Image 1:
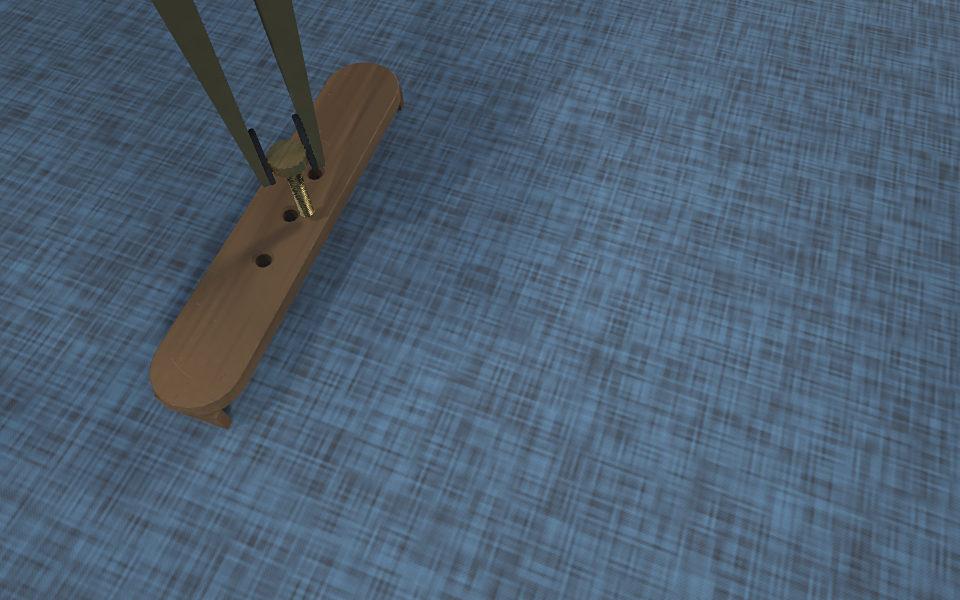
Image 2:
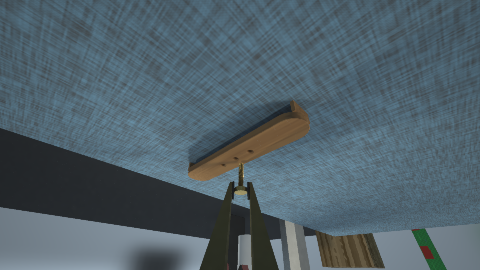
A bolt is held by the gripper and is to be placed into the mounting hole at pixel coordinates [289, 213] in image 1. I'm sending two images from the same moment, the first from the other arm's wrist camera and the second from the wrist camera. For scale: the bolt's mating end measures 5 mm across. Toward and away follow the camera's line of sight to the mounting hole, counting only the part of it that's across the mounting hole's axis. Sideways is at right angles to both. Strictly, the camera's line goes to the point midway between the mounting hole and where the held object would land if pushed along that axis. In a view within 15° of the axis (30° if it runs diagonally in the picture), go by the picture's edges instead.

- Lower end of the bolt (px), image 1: [307, 212]
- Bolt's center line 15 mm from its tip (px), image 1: [296, 183]
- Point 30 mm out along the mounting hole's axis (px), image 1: [265, 154]
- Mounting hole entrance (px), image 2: [235, 159]
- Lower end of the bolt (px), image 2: [241, 164]
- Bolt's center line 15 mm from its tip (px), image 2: [241, 178]
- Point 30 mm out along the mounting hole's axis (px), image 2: [234, 189]
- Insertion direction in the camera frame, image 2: [0.02, -0.80, 0.60]
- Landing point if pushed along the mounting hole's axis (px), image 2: [241, 161]
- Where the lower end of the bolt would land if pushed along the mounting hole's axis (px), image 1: [309, 217]
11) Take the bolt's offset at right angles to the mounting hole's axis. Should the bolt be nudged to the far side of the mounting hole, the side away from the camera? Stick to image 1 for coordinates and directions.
Yes
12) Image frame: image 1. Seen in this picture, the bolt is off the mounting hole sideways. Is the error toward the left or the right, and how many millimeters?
Toward the right, 5.7 mm
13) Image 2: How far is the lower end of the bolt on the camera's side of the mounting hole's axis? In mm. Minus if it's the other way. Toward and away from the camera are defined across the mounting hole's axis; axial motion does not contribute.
-4.4
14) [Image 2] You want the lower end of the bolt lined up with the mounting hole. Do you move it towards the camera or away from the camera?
Towards
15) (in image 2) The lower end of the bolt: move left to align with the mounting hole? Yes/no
Yes
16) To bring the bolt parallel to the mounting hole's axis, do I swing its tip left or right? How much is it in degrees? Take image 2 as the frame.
0.1° right
